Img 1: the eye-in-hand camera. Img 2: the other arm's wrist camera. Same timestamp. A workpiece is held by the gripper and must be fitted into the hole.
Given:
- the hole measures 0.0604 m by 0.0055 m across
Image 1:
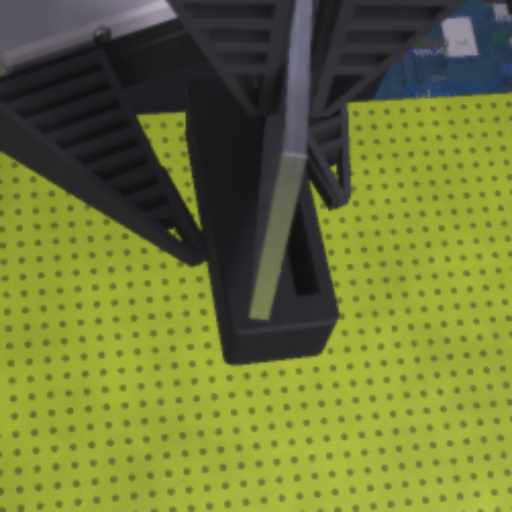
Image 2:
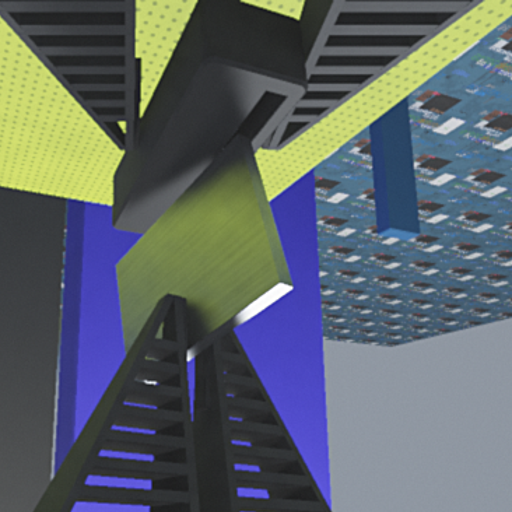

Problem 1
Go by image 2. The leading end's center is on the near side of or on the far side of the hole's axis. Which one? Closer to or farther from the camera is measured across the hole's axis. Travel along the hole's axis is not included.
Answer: Far side
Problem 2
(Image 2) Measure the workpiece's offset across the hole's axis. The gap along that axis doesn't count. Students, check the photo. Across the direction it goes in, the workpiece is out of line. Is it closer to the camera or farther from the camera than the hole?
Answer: Farther
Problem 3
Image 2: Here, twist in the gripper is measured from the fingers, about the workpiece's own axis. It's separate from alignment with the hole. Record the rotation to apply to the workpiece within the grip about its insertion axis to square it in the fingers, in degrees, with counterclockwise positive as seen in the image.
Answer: +6°
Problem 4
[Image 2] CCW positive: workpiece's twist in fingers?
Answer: -6°
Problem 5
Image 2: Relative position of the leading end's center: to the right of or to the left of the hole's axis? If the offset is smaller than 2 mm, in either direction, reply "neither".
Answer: Left
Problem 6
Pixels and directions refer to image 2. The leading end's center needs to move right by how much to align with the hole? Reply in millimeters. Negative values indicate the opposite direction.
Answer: +12.0
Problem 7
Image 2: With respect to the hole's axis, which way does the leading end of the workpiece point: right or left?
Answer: Left
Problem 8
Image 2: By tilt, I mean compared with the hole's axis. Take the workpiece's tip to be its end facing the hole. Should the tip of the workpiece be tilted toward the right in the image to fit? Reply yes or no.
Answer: yes
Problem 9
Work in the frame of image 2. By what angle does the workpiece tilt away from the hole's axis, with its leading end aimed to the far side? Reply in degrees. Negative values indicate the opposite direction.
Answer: +8
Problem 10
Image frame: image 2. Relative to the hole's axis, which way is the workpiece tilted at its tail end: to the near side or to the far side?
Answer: Near side
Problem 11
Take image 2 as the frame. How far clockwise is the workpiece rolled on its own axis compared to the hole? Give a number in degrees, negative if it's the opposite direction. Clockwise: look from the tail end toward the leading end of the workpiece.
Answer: +15
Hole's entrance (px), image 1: (284, 184)
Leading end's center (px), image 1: (266, 217)
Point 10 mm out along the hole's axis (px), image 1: (290, 158)
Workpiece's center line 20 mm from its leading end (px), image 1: (279, 149)
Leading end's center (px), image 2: (174, 209)
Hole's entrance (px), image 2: (216, 172)
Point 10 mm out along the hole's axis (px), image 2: (217, 204)
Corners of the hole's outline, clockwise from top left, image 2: (266, 90), (287, 96), (181, 229), (166, 226)
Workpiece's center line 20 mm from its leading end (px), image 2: (184, 266)
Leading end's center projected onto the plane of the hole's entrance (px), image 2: (173, 192)
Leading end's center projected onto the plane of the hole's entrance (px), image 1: (263, 230)
